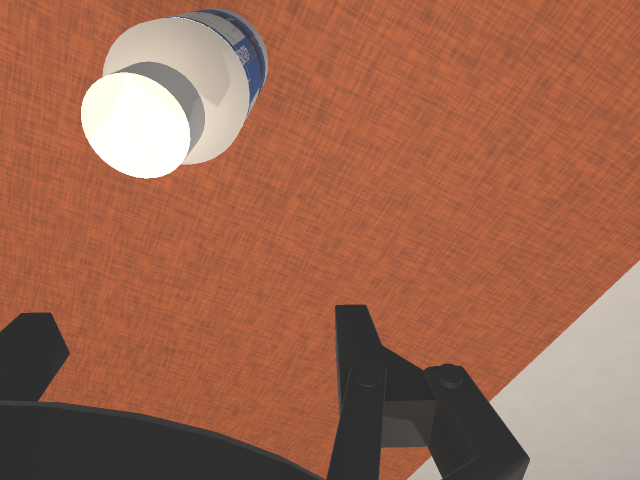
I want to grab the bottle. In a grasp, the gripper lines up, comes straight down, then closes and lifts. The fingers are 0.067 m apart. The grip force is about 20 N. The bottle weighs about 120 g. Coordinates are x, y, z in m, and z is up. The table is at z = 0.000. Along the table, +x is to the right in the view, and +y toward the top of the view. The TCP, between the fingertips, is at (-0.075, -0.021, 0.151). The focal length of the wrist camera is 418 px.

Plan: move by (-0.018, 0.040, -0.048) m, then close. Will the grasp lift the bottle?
Yes

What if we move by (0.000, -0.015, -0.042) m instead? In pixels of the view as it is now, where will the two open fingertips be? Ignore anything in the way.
(138, 280) and (330, 275)
